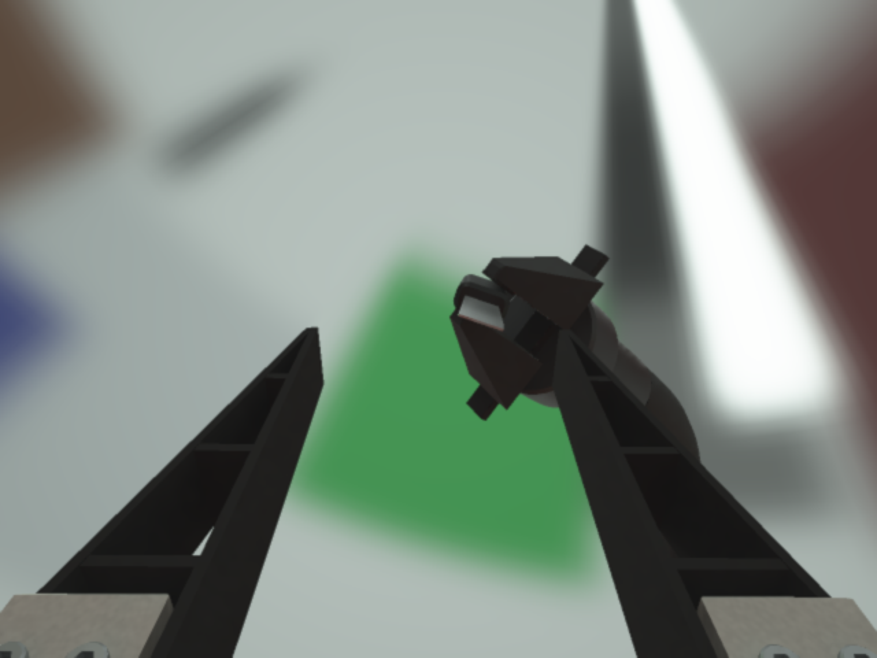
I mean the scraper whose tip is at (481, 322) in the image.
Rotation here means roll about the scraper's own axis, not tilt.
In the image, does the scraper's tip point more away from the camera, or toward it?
Toward
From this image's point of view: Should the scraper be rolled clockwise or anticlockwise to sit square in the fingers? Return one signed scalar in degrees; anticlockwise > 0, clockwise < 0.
-17
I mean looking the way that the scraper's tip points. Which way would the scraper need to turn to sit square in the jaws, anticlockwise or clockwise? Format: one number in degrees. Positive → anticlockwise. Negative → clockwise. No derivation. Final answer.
17
